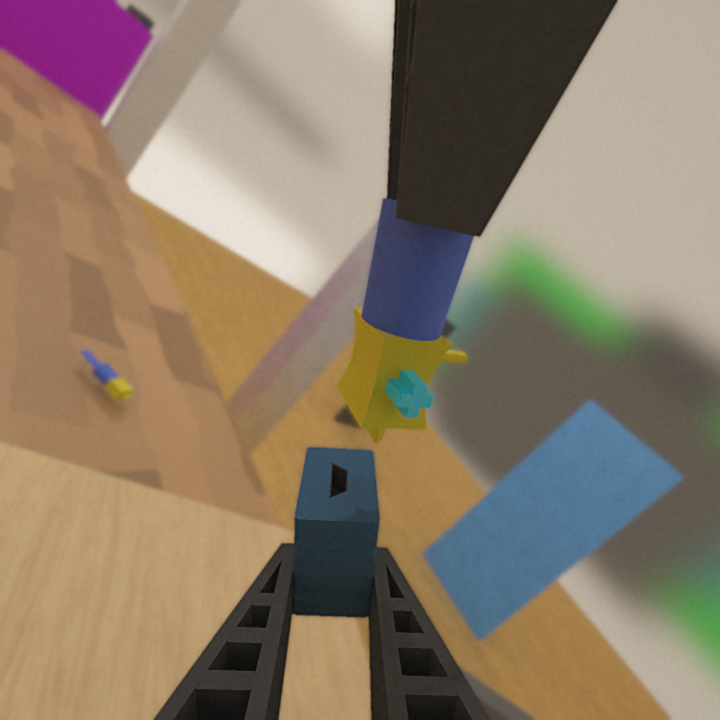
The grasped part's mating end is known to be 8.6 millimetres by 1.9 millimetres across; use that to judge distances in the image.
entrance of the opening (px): (339, 479)
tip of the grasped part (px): (372, 431)
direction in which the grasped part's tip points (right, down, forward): [-0.21, 0.91, 0.36]
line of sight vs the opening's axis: 54°
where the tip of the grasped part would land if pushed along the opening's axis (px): (367, 483)
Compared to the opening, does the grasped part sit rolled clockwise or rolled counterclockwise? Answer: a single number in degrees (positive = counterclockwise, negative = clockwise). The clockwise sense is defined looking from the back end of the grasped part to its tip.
18
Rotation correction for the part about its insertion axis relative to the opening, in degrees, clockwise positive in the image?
+18
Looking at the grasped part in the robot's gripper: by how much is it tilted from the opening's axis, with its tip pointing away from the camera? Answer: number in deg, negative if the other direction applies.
1
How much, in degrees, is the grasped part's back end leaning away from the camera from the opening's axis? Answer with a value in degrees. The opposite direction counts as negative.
-1
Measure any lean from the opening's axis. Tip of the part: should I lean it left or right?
Right.
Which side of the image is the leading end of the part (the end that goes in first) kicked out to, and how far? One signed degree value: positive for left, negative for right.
8°
